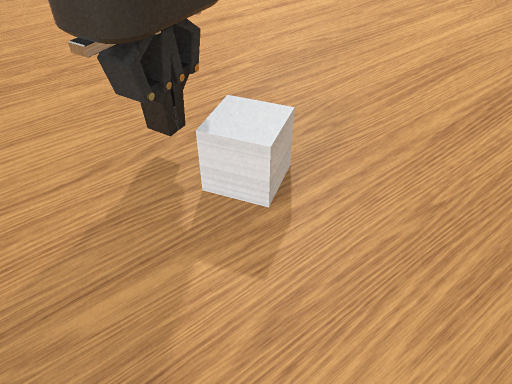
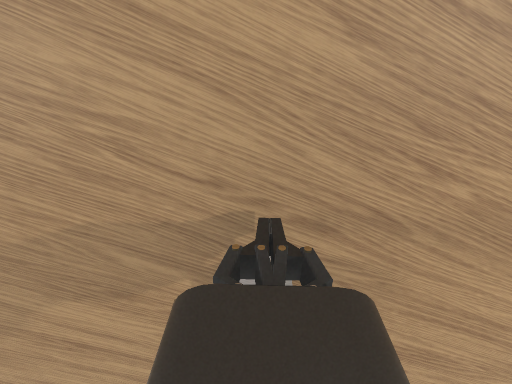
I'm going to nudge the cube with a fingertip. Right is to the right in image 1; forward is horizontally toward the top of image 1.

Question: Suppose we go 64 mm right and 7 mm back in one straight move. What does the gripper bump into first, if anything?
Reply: The cube
